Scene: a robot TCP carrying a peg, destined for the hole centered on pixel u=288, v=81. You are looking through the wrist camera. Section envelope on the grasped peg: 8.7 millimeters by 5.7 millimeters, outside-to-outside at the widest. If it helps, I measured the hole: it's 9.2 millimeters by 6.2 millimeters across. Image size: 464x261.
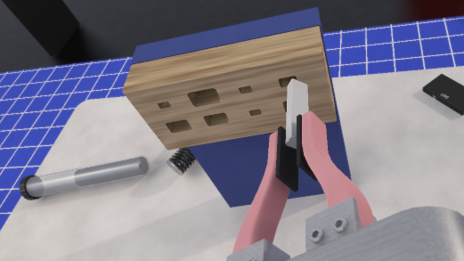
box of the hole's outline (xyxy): [277, 75, 298, 87]
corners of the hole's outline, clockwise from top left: (277, 79), (295, 75), (298, 84), (280, 87)
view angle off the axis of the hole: 42 degrees
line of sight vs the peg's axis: 34 degrees
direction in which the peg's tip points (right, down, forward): [0.00, -0.68, 0.74]
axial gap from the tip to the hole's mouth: 7.6 mm
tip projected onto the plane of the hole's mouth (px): (296, 75)
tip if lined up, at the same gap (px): (288, 92)
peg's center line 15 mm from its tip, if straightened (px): (298, 107)

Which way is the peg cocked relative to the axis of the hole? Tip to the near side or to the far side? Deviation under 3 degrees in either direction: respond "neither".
far side

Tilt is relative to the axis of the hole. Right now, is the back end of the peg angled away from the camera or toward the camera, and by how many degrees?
Toward the camera, 8 degrees

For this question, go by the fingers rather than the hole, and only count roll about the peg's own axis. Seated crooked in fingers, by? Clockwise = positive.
-25°

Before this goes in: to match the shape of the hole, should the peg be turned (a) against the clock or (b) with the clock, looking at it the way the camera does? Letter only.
a

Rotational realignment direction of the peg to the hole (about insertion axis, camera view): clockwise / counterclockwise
counterclockwise

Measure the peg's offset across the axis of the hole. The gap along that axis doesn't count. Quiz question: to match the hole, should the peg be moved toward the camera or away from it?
Away from it

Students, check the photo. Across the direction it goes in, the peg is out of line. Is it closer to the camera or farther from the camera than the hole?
Closer

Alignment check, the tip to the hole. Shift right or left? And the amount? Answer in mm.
left, 4.5 mm

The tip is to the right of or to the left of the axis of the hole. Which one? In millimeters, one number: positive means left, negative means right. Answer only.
-4.5

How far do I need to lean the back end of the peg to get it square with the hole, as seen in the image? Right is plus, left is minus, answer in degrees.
2°

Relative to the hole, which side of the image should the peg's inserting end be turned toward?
Left
